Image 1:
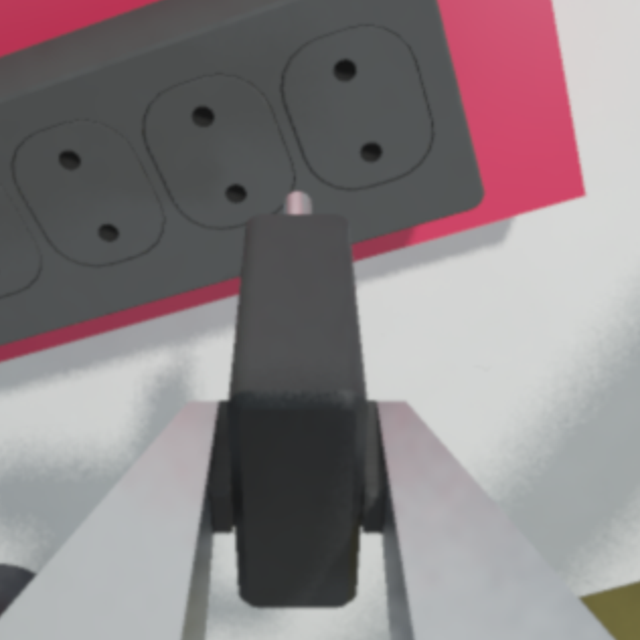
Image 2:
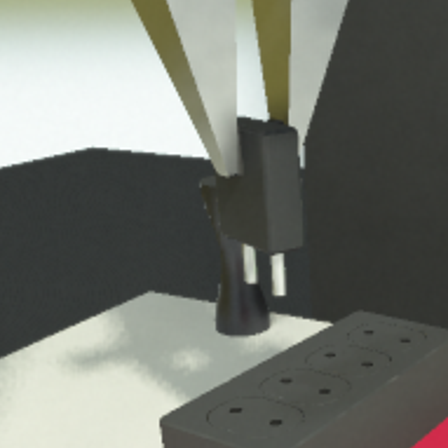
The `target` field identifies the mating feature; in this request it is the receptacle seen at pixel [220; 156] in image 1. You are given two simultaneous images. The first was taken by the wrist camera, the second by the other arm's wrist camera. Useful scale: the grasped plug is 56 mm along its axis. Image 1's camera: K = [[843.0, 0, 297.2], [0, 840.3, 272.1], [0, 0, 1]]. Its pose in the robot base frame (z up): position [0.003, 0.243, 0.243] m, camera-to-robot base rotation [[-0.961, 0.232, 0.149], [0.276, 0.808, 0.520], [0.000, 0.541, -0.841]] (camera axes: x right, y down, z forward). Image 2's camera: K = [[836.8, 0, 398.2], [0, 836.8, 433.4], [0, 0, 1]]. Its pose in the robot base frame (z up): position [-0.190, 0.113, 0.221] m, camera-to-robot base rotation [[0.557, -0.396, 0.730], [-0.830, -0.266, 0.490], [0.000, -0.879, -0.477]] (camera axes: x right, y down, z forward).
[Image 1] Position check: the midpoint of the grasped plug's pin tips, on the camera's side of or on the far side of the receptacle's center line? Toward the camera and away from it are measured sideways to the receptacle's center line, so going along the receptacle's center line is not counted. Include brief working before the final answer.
Image 1: tip at (297, 252), receptacle at (220, 156)
Image 2: tip at (265, 288), receptacle at (305, 386)
Let g be the gap along the axis, d the offset away from image 1's camera, and s the offset to the right in image 1
s ≈ 16.1 mm
In image 1 it looks 13.3 mm out along the axis: 0.43 g + 0.9 d - 0.09 s = 13.3
In image 2 it looks 35.6 mm out along the axis: 0.91 g + 0.38 d - 0.19 s = 35.6
Solving: g = 44.5 mm, d = -4.9 mm
Answer: camera's side

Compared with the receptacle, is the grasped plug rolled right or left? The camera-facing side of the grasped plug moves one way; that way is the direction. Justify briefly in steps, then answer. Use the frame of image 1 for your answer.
Across its tip, its midline runs from (285, 252) to (310, 252)
Matched to the receptacle, that would run from (285, 256) to (309, 249)
So it's rolled about 19° right
Answer: right
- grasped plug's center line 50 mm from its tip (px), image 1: (297, 475)
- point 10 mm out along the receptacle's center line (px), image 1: (216, 177)
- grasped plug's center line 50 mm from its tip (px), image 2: (254, 143)
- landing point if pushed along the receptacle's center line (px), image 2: (274, 400)
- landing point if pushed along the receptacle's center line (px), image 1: (297, 142)
